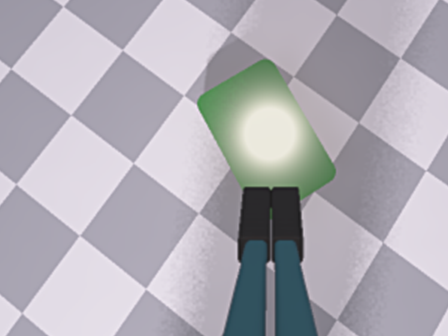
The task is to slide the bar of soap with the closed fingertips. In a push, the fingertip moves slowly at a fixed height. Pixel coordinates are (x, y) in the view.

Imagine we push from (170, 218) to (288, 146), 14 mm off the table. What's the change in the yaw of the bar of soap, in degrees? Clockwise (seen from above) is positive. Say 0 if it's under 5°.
-39

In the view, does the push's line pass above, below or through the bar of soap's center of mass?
Below it

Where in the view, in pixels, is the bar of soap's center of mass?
(265, 136)
